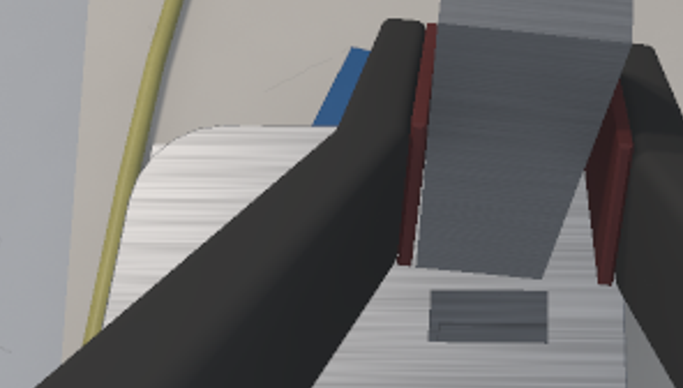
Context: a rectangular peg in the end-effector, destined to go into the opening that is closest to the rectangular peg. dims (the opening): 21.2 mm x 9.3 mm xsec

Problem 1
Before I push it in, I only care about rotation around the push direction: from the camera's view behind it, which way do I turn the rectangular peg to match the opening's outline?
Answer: Counterclockwise
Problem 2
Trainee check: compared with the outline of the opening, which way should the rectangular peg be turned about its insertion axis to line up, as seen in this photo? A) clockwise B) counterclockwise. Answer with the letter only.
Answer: B
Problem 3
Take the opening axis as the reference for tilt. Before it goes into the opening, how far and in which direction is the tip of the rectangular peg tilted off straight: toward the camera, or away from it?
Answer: 3.9° away from the camera
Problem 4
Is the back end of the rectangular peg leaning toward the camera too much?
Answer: Yes
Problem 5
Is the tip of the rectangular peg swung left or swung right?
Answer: It's swung left.
